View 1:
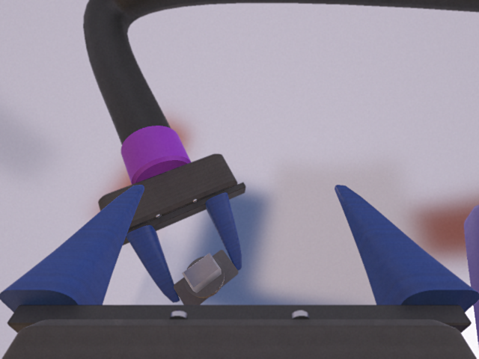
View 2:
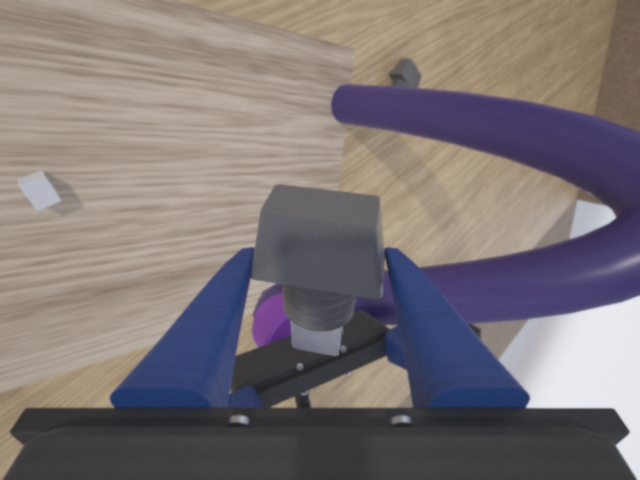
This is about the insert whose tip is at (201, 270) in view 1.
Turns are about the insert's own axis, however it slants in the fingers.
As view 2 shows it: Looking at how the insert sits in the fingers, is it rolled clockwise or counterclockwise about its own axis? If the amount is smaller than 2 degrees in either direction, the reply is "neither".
clockwise
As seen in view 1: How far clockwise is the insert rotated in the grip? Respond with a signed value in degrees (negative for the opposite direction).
-11
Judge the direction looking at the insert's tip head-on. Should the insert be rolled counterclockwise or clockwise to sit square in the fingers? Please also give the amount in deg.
clockwise, 11 degrees
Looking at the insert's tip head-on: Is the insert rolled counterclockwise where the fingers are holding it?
yes
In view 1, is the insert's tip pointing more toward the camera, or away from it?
toward
